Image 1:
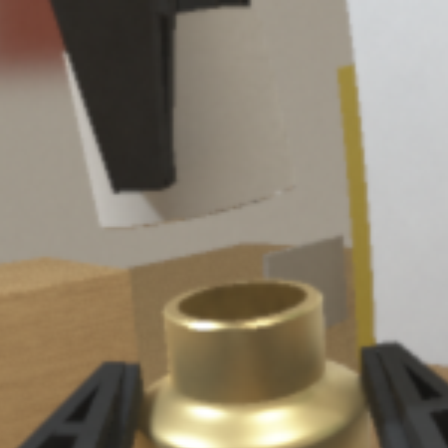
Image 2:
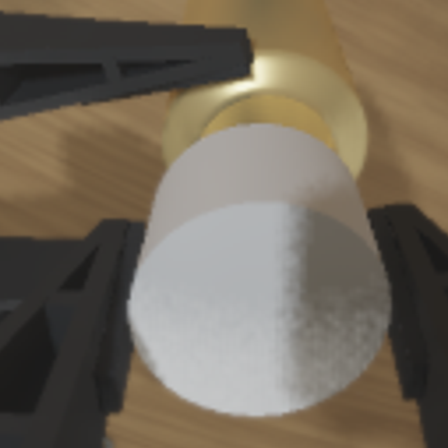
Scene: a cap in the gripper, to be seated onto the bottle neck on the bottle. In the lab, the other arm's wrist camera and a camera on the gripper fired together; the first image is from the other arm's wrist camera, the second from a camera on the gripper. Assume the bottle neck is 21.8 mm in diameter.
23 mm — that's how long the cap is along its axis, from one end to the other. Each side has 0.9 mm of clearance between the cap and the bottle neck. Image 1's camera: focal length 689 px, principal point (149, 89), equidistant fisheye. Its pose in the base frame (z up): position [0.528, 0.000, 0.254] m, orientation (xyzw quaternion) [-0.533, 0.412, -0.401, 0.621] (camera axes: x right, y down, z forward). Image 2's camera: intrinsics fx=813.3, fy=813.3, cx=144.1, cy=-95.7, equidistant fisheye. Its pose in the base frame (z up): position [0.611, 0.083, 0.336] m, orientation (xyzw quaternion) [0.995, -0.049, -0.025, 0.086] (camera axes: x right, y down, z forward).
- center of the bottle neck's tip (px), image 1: (242, 299)
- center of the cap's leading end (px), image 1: (198, 205)
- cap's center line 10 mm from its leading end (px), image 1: (182, 131)
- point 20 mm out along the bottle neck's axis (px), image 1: (228, 155)
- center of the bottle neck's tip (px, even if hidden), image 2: (268, 193)
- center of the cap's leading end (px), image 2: (257, 220)
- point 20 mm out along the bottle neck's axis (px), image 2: (273, 274)
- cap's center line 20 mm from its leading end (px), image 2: (259, 301)
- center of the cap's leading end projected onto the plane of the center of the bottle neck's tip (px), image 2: (255, 168)
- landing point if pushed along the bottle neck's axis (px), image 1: (208, 304)
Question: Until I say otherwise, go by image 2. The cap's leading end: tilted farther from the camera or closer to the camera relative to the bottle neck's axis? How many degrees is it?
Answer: farther, 7 degrees
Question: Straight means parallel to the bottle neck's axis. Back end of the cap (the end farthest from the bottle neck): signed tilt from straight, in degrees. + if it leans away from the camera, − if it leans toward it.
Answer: -7°
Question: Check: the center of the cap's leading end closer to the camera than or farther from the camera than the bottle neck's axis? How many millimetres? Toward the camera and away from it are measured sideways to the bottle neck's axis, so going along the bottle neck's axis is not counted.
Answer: closer, 4.4 mm
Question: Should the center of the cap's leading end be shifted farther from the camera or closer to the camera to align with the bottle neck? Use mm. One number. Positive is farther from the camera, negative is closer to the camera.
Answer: 4.4
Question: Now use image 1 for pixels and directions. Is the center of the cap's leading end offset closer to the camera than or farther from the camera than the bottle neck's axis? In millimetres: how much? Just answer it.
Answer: closer, 0.6 mm
